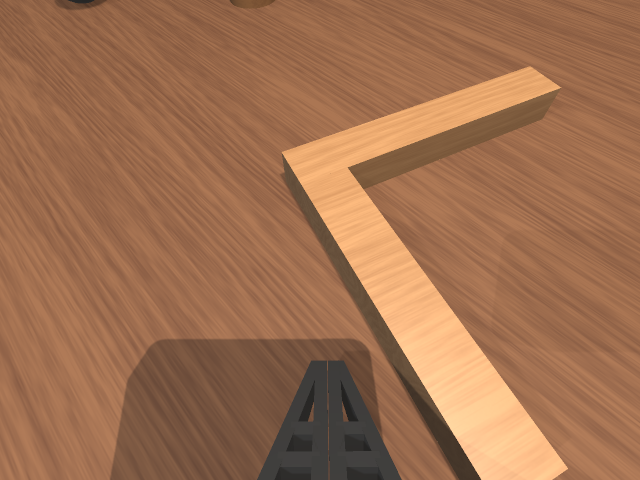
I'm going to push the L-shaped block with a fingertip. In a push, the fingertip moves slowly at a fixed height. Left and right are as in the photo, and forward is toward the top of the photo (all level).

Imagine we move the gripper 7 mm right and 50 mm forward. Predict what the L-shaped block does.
It slides along with almost no turn.
